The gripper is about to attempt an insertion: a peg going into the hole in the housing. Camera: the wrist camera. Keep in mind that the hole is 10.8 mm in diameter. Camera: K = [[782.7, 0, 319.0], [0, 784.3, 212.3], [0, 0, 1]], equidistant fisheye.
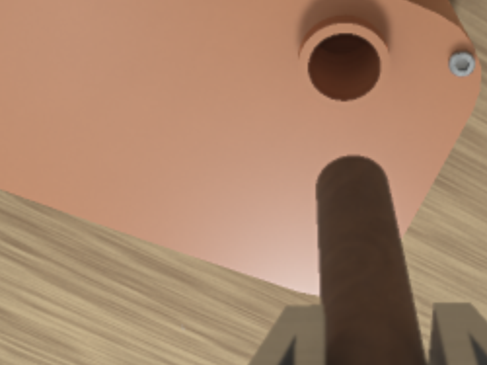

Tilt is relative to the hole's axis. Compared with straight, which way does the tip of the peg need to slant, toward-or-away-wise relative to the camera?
Toward the camera
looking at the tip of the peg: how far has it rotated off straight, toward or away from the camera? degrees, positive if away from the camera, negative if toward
+2°
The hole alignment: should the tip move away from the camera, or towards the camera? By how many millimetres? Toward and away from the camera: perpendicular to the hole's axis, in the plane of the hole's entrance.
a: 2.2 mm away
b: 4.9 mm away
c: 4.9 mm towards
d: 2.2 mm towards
c
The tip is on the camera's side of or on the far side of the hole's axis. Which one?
far side
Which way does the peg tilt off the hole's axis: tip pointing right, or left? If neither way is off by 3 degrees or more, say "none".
none
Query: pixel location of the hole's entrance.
(344, 67)
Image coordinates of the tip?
(352, 186)
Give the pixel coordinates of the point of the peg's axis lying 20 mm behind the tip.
(364, 281)
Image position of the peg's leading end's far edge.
(354, 213)
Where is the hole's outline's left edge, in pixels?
(308, 70)
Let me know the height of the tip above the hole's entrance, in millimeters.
26.5 mm
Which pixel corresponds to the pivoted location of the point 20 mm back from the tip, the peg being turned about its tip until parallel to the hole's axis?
(360, 287)
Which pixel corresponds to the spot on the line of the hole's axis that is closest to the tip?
(352, 149)
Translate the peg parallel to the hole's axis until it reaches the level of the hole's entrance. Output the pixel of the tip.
(344, 98)
